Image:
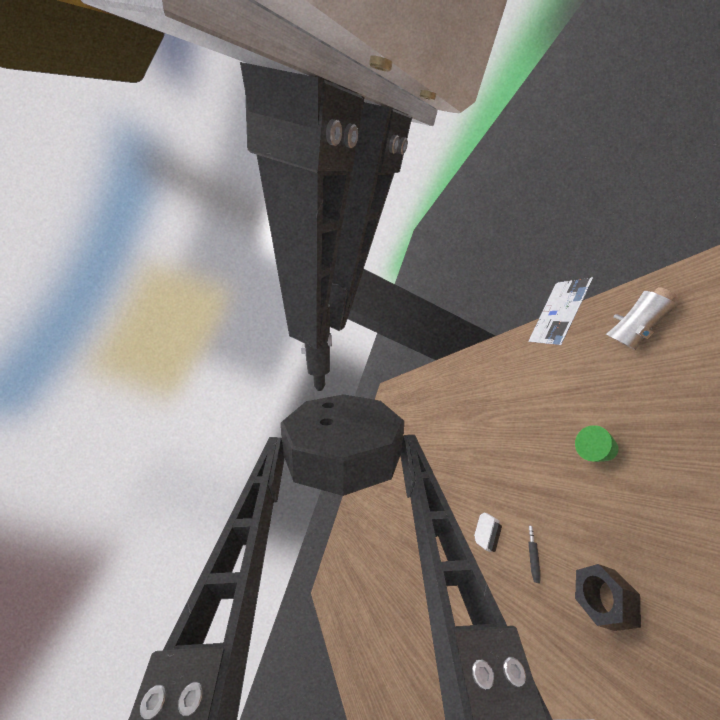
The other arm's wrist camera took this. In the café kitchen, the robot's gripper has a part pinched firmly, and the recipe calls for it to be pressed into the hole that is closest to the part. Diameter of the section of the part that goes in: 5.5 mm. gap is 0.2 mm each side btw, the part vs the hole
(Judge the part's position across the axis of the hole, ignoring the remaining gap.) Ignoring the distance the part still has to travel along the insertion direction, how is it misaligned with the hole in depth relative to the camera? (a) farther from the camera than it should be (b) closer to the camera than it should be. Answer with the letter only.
a

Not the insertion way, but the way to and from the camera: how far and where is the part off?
2.5 mm too far from the camera

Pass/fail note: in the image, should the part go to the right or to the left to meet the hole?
To the right

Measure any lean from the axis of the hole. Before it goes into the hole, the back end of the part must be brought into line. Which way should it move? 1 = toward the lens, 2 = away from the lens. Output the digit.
2
